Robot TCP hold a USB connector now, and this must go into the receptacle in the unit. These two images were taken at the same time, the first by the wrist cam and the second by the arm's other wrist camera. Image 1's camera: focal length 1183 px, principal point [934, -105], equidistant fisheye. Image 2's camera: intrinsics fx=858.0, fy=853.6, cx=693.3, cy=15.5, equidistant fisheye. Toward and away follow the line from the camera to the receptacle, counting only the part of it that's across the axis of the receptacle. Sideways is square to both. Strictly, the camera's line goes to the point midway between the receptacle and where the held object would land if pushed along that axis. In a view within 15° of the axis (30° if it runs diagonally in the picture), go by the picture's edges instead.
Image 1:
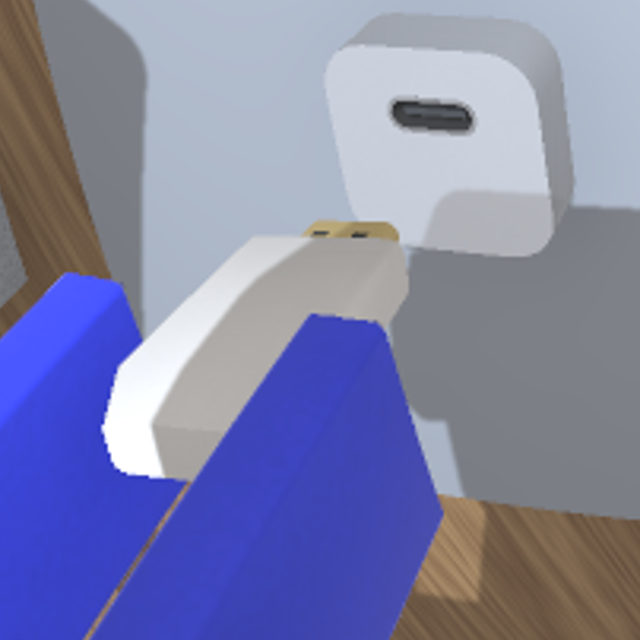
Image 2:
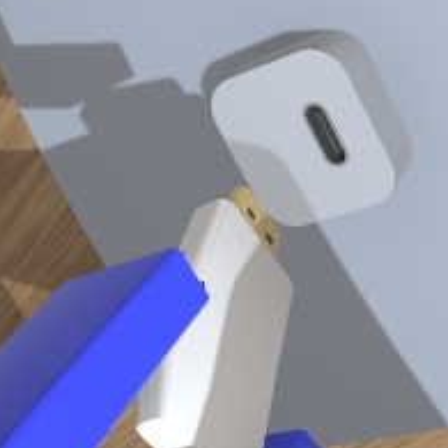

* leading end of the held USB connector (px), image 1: [354, 234]
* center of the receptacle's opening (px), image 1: [431, 116]
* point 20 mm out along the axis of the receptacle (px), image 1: [346, 224]
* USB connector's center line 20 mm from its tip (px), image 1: [270, 335]
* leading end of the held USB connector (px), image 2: [256, 213]
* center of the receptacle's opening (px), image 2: [325, 135]
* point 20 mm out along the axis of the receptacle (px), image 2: [260, 208]
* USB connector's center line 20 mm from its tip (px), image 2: [220, 329]
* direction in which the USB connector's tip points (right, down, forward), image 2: [-0.25, -0.35, 0.90]
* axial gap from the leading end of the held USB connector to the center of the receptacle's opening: 19.9 mm
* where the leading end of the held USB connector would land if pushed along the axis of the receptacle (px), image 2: [321, 140]
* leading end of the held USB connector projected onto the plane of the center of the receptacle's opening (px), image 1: [437, 125]
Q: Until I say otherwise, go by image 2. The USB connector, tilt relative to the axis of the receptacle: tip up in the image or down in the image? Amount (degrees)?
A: 13° up
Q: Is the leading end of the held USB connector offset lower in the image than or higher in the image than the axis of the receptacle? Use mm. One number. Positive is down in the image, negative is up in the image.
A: 0.0
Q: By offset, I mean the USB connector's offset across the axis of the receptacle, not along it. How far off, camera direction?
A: 1.1 mm too far from the camera.
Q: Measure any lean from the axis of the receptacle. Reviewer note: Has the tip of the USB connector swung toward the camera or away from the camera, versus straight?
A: The tip has swung 8° away from the camera.
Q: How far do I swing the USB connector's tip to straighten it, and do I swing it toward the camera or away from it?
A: 8°, toward the camera
